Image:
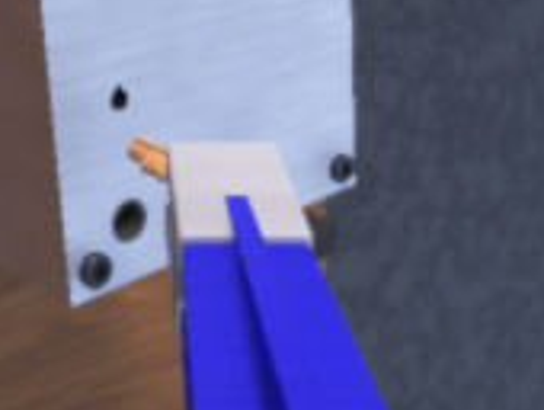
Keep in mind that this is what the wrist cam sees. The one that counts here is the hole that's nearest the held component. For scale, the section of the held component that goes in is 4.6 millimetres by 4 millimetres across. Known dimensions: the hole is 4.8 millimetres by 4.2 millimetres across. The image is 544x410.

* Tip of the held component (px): (136, 149)
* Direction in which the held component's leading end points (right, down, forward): [-0.61, -0.27, 0.74]
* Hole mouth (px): (119, 99)
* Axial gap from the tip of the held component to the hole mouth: 11.4 mm
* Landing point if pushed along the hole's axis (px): (95, 137)
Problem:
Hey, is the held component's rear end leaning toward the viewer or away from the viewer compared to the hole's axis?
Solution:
Away
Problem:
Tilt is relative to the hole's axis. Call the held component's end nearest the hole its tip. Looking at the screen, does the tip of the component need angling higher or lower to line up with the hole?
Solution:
Lower
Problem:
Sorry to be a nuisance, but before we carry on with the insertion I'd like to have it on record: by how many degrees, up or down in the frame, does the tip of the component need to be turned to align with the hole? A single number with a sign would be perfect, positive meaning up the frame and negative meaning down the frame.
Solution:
-7°
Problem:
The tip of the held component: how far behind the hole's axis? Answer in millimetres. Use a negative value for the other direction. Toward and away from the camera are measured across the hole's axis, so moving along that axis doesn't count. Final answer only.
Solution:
-3.0
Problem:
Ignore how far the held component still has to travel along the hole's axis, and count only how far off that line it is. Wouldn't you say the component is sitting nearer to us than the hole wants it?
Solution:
Yes
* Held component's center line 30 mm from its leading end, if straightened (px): (269, 191)
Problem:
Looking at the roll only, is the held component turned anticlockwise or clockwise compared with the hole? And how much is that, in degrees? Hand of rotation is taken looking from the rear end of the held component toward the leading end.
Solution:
Hard to tell from this view: somewhere between 21° clockwise and 18° anticlockwise. I'd look again from closer, or from another side.
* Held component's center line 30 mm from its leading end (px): (269, 218)
